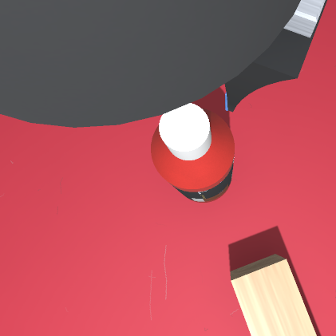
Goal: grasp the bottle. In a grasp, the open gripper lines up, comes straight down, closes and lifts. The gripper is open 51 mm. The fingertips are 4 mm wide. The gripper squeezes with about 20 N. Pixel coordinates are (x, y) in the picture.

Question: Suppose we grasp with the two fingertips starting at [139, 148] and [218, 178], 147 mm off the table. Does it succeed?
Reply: No
